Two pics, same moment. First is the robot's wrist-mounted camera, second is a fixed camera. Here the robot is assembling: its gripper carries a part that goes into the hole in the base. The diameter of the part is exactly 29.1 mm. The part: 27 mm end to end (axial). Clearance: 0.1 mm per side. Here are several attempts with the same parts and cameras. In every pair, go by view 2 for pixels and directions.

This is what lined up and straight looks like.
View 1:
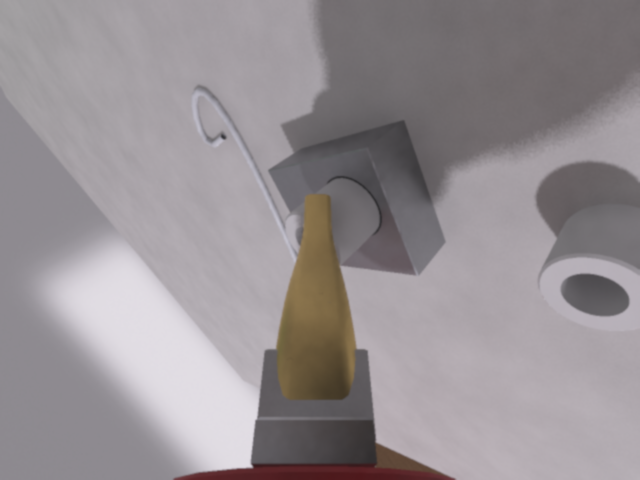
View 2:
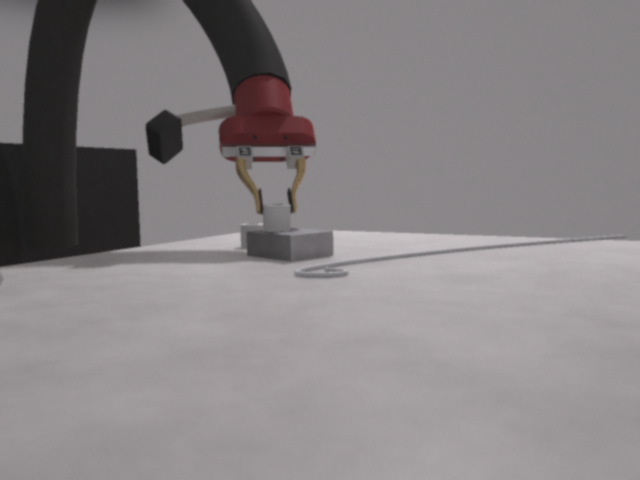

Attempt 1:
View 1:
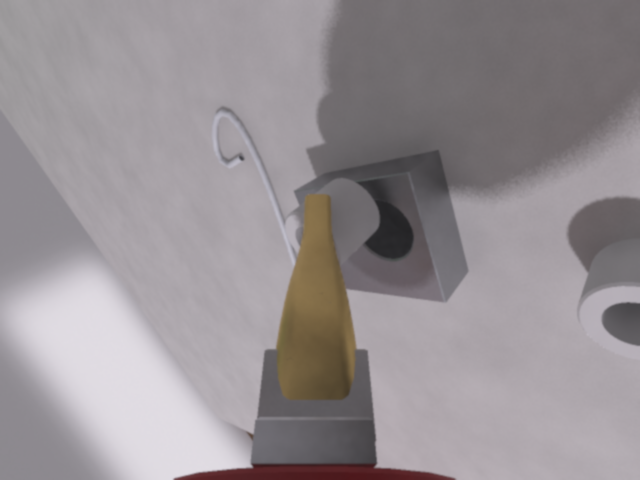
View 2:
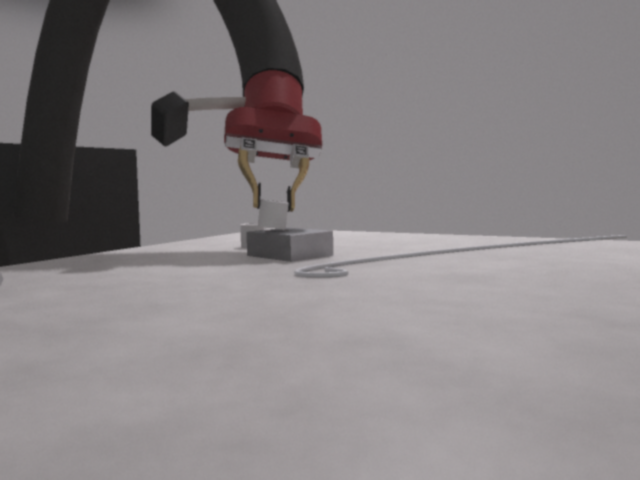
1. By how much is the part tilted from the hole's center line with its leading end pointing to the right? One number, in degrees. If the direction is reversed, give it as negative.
-7
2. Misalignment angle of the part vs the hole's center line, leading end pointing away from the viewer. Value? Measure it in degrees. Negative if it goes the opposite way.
-1
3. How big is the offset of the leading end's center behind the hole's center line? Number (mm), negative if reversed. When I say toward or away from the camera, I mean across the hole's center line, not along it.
-15.4
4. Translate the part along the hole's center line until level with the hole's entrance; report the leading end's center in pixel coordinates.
(271, 232)
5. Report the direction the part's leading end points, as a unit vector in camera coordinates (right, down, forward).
[-0.11, 0.99, 0.07]

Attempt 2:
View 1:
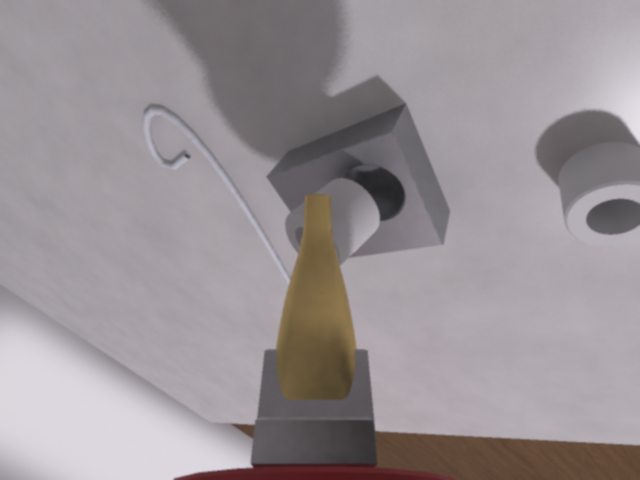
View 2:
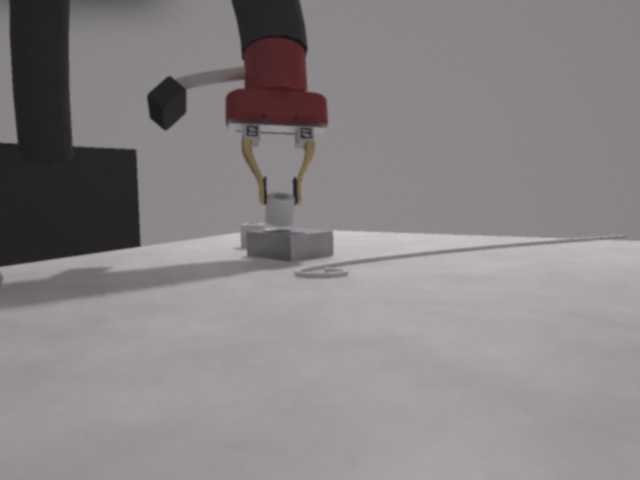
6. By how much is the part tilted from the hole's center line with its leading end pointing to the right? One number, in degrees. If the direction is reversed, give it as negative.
-5
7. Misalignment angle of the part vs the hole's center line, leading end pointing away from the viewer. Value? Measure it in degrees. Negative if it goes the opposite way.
18
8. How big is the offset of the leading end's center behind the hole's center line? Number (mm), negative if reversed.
-5.4
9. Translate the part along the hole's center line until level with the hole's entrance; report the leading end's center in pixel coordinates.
(279, 231)
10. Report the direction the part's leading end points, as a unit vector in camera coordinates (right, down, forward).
[-0.09, 0.91, 0.40]
